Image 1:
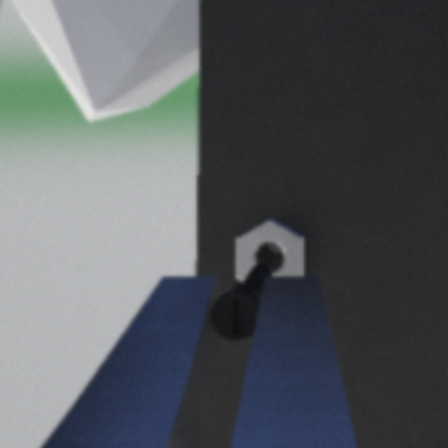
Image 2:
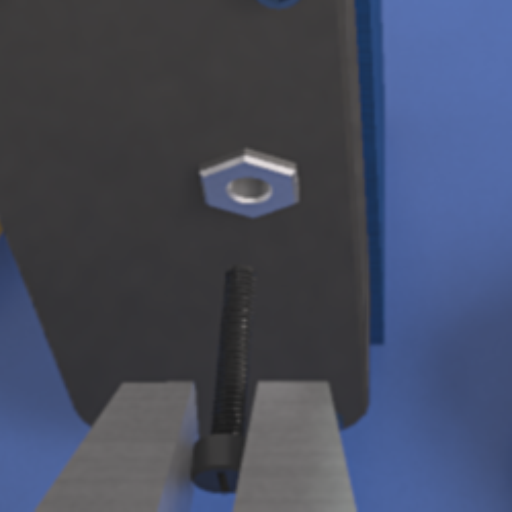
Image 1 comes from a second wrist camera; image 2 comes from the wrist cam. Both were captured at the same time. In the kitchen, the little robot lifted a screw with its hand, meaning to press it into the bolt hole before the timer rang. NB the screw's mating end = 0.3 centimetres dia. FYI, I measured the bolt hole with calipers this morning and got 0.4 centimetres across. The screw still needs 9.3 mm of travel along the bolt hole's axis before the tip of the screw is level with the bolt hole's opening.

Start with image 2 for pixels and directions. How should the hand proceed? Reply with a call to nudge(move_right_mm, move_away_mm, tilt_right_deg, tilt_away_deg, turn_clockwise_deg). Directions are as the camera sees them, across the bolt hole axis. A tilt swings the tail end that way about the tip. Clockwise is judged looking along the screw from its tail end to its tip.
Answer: nudge(0.2, 0.1, 0, 0, 0)
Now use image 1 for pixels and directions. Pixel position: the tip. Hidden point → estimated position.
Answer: (261, 273)
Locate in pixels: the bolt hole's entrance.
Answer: (269, 257)
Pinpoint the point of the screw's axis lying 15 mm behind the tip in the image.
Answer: (243, 304)
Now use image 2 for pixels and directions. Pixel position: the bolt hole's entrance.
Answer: (249, 190)
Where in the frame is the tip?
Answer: (241, 271)
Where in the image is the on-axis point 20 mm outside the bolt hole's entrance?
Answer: (233, 378)
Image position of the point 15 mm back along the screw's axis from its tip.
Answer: (228, 423)
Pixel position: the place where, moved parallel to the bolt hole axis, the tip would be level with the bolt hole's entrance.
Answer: (247, 189)
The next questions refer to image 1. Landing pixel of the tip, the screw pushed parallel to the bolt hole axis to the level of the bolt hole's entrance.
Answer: (270, 257)
